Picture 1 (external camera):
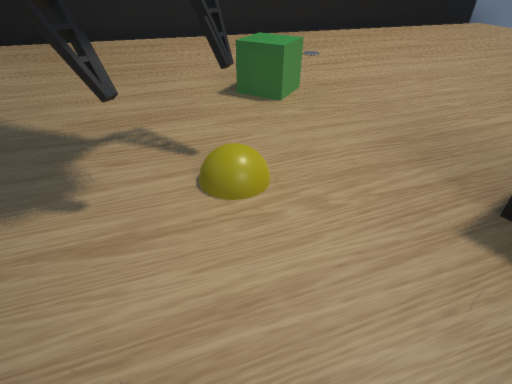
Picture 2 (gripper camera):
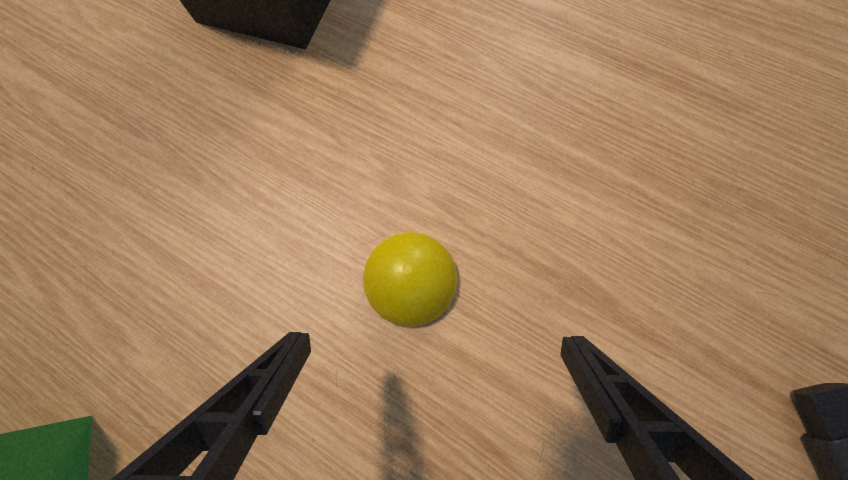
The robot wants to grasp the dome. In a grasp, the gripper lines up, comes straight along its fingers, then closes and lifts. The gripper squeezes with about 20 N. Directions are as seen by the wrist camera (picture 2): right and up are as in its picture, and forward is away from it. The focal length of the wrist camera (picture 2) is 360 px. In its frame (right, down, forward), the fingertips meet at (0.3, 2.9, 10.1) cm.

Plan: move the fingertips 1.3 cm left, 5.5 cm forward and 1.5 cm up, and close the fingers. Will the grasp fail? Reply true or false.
false

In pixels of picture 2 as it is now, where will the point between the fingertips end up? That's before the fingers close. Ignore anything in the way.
(401, 273)

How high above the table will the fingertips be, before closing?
0.7 cm
